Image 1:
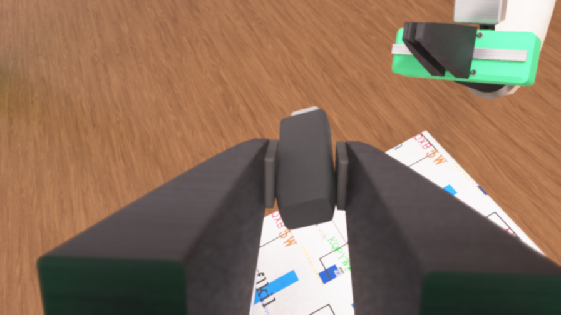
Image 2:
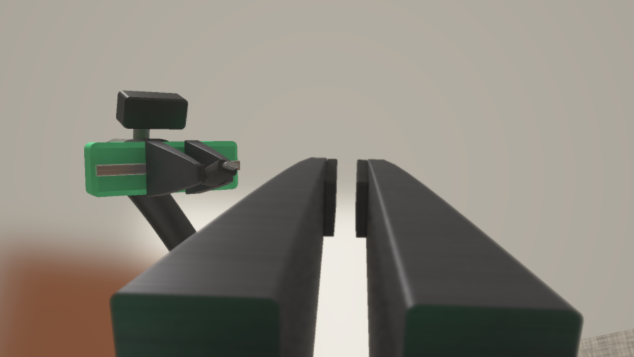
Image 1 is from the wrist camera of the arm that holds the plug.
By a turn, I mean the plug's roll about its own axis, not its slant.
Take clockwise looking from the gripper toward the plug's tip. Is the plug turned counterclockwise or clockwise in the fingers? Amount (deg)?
counterclockwise, 17 deg

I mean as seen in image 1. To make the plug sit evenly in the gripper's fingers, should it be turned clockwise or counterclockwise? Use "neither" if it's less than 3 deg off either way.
clockwise
